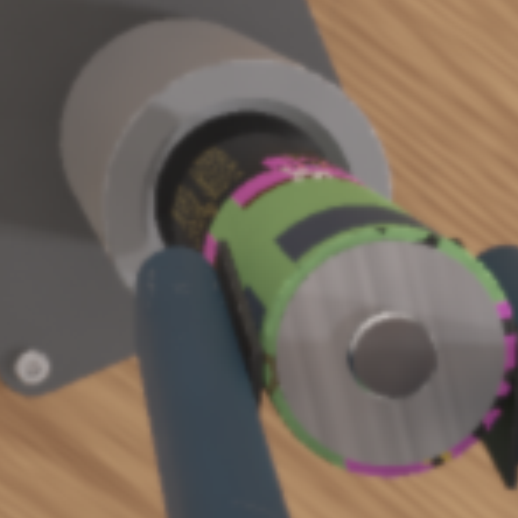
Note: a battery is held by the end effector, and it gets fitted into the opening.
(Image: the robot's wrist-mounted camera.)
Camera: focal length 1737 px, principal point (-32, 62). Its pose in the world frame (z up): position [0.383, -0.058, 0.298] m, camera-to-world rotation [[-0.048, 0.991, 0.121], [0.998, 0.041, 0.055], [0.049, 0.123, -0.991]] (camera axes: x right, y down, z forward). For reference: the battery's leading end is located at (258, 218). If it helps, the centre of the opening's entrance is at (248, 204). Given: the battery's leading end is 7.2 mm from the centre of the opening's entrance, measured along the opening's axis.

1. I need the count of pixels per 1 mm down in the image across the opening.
7.8
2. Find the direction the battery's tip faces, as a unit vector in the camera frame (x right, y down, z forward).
[0.01, -0.07, 1.00]
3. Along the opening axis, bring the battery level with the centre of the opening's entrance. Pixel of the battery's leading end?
(246, 206)
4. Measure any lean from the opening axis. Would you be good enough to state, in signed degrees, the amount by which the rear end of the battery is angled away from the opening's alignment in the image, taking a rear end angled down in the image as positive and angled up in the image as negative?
-3.0°
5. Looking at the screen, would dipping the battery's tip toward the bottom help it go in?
No
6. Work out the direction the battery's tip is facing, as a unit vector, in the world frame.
[0.05, 0.06, -1.00]
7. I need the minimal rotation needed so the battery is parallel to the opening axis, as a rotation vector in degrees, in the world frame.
[-4, 3, 0]
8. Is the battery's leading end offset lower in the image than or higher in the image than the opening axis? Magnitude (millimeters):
lower, 0.2 mm
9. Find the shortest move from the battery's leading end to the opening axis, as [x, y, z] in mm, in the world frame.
[-0.2, 0.2, 0.0]
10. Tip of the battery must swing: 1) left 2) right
1
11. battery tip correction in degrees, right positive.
-3.4
